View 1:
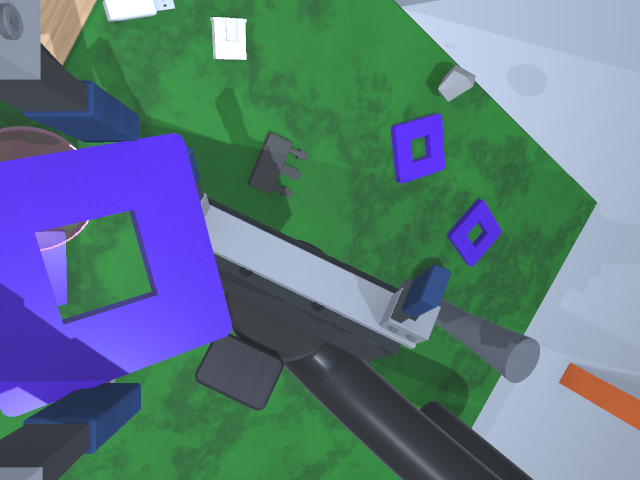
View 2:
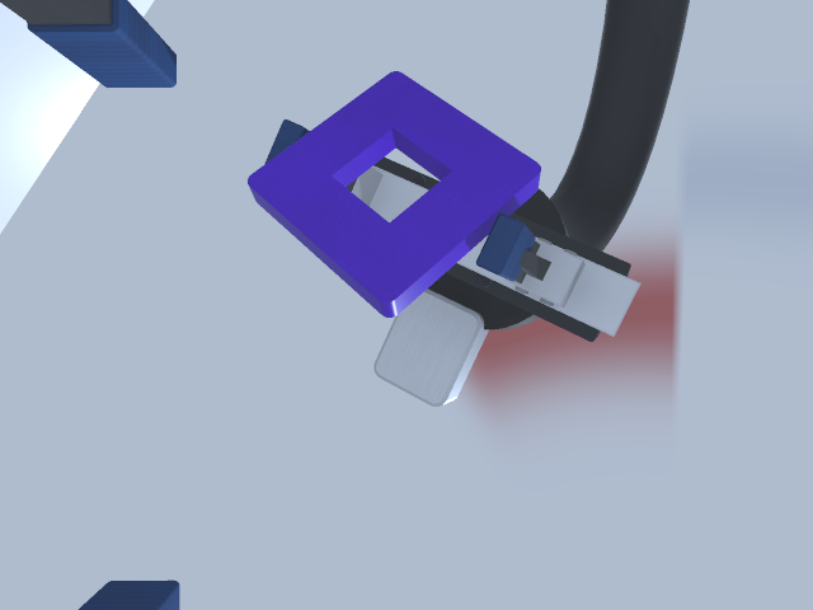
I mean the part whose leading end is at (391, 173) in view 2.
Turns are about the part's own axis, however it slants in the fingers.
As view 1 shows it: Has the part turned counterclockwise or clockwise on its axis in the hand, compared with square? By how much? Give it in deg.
Counterclockwise, 15°
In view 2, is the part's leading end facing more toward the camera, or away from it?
Toward
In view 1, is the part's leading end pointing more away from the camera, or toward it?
Away
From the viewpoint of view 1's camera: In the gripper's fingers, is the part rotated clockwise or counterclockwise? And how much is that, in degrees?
Counterclockwise, 15°
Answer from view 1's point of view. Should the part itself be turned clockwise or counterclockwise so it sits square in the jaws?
Clockwise
